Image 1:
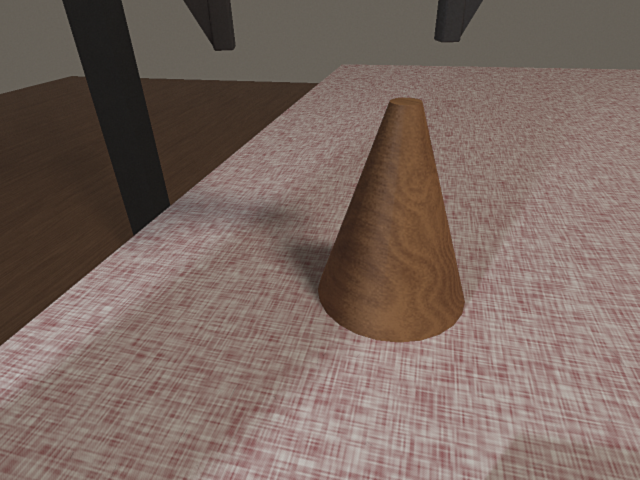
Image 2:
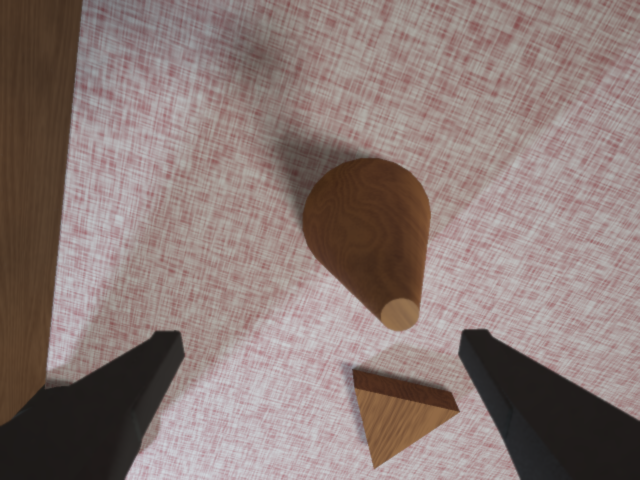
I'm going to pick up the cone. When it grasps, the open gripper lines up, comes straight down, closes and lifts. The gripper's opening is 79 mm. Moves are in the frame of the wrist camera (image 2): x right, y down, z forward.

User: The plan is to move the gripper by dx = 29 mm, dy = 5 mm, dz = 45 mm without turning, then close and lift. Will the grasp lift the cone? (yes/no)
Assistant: no

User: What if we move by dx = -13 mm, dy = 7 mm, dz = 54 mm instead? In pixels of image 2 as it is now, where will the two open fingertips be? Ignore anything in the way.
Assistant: (200, 323) and (382, 322)

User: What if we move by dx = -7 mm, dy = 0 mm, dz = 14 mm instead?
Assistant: (178, 331) and (421, 330)

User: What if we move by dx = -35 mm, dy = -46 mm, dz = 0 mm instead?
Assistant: (63, 184) and (338, 182)
